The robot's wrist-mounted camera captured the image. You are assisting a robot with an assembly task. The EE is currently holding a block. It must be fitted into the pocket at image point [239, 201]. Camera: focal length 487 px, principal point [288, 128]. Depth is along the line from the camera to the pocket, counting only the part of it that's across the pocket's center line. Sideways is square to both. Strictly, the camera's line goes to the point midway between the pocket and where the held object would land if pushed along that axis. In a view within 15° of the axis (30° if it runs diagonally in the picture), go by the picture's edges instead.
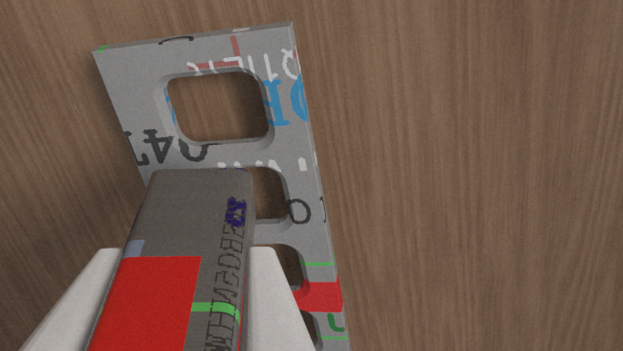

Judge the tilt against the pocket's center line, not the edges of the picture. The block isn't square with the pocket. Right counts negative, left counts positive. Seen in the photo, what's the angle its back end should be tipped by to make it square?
9°

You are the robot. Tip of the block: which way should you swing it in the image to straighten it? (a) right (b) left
a

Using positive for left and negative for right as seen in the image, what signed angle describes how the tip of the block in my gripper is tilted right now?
9°

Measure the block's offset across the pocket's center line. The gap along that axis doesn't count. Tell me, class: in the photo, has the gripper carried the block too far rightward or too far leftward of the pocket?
It has carried it too far leftward.

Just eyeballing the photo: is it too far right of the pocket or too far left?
It's too far left.

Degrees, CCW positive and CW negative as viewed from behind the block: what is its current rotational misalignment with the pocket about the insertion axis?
-10°

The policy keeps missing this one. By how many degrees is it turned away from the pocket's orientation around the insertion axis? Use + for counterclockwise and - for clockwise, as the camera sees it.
-10°

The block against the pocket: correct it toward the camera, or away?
away

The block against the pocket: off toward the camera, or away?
toward the camera

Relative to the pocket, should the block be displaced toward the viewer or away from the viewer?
Away from the viewer
